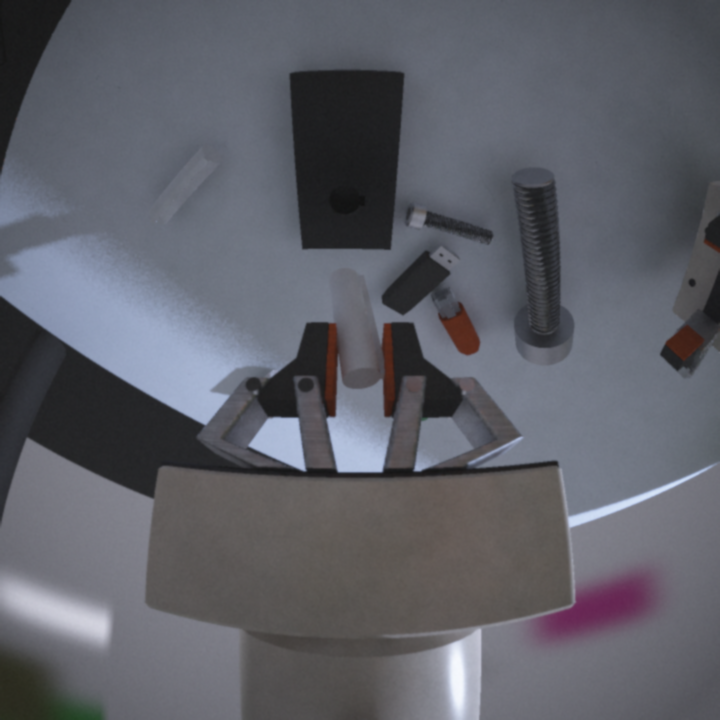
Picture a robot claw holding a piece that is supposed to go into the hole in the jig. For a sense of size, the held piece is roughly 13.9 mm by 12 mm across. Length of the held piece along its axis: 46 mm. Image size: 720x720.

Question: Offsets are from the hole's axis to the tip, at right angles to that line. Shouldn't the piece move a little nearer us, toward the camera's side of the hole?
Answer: Yes
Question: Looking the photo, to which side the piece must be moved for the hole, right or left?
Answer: Left
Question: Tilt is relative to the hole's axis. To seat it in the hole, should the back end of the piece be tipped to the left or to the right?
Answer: left
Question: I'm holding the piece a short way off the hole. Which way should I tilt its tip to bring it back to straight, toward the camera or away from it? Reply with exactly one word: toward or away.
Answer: away
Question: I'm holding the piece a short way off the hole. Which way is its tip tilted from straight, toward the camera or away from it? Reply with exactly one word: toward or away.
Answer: toward
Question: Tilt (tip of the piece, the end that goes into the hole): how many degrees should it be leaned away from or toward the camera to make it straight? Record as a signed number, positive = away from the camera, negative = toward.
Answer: 4°
